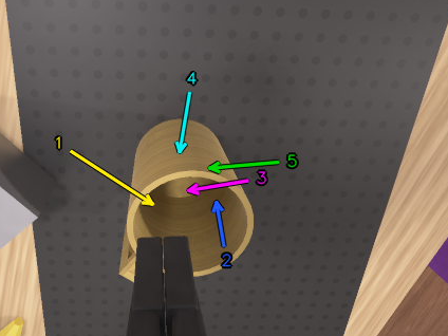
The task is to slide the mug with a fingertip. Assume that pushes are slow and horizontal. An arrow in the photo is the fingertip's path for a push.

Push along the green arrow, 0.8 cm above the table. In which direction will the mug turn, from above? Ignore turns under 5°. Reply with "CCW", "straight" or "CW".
straight
